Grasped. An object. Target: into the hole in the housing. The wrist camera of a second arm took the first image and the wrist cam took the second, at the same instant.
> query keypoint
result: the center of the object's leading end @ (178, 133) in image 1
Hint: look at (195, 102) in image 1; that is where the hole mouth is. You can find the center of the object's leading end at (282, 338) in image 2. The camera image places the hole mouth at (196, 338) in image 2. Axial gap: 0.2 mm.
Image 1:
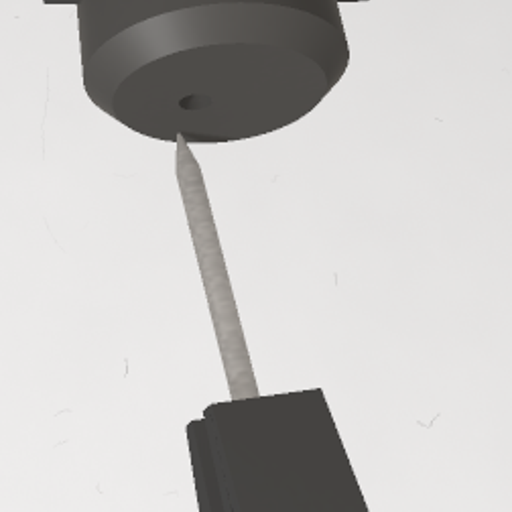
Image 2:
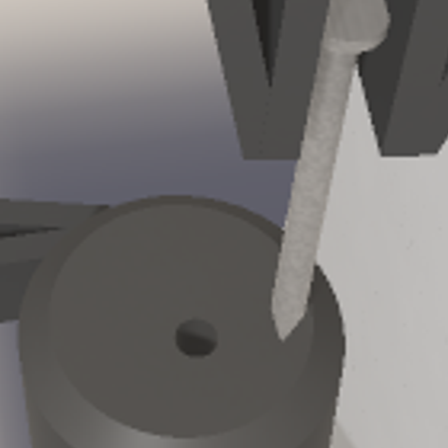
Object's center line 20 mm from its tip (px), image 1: (234, 352)
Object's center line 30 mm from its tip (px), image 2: (339, 42)
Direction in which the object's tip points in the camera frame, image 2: [0.01, 0.73, 0.69]
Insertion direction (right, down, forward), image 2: [0.09, 0.63, 0.77]
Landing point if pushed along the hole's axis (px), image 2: (282, 339)
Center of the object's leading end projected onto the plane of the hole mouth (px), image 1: (178, 132)
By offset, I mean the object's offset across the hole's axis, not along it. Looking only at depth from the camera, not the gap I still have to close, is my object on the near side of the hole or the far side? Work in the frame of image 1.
It's on the far side.
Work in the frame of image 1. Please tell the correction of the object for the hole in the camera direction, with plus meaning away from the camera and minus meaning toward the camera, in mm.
-5.8 mm
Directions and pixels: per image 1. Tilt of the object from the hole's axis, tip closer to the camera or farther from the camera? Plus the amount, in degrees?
Closer, 6 deg
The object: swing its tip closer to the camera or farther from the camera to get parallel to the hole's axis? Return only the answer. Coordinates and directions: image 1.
Farther
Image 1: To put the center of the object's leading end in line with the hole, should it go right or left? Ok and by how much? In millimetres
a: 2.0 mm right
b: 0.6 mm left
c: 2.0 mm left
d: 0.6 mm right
a
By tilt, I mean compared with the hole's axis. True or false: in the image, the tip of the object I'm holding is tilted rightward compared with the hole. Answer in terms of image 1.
False
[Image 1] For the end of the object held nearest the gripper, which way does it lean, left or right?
right
